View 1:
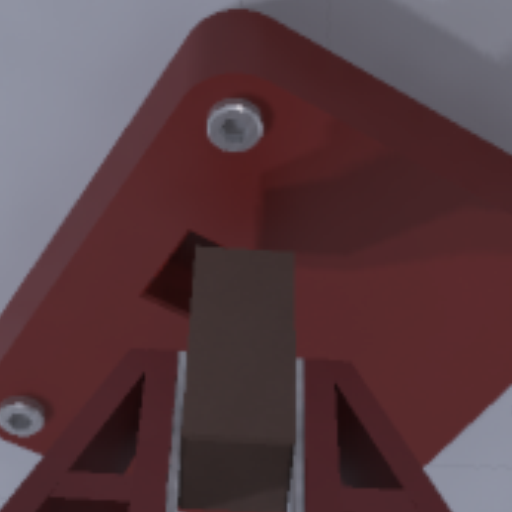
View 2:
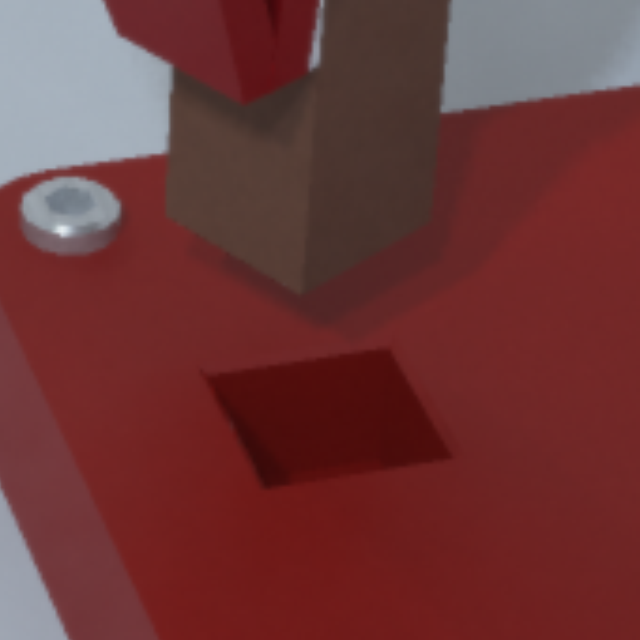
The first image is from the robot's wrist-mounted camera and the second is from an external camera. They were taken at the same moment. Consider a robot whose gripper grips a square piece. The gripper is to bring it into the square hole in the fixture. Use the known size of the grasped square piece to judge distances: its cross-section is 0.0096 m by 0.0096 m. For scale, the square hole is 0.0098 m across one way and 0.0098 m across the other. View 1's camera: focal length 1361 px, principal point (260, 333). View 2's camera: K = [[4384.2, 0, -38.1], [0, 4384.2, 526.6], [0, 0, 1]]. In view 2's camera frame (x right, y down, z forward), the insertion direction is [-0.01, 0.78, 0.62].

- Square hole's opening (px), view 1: (207, 284)
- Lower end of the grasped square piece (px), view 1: (242, 284)
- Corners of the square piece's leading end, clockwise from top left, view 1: (195, 243), (294, 249), (286, 323), (192, 317)
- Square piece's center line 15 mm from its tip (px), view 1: (238, 392)
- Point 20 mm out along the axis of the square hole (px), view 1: (198, 423)
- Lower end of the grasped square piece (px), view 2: (297, 224)
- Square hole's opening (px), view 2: (329, 410)
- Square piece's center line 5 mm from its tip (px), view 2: (302, 142)
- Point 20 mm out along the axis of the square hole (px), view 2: (355, 75)
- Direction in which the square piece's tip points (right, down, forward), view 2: [-0.01, 0.78, 0.62]
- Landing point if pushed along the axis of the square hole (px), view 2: (289, 330)
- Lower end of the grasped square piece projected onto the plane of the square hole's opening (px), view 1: (244, 241)

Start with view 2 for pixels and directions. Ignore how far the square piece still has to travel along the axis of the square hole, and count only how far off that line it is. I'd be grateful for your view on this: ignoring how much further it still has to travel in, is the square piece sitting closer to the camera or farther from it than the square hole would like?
farther

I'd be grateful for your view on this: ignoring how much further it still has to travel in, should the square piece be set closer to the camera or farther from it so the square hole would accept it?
closer

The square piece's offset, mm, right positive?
-2 mm

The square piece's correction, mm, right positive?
2 mm

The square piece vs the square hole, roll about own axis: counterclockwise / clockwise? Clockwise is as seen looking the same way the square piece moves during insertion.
Counterclockwise

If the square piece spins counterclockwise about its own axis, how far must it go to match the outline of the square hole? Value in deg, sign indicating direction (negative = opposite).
-28
